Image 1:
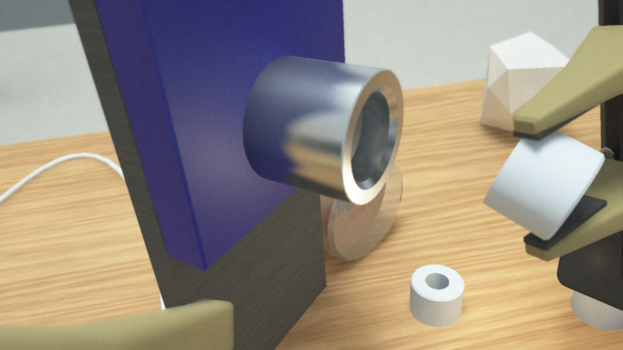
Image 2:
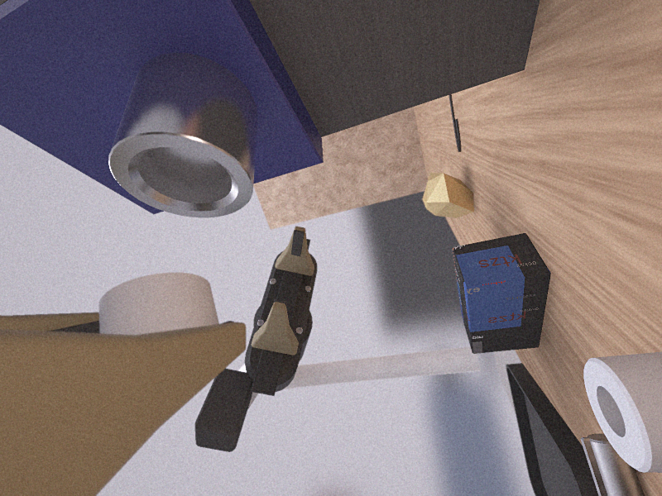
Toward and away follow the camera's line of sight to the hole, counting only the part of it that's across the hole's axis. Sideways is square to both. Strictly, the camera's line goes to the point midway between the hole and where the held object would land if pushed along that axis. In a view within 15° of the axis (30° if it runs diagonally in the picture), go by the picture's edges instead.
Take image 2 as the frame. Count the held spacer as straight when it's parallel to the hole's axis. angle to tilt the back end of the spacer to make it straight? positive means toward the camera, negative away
-10.4°
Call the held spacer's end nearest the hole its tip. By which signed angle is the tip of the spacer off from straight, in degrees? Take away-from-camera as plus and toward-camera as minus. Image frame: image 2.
+10.4°
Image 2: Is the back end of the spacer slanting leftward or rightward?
It slants rightward.
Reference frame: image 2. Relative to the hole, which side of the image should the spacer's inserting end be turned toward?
Right
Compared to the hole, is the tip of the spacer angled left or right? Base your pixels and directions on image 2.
Left.
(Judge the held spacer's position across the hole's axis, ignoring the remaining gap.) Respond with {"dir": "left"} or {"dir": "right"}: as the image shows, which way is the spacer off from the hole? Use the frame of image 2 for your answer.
{"dir": "left"}
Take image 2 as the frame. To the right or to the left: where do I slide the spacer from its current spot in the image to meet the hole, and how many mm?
To the right, 1 mm
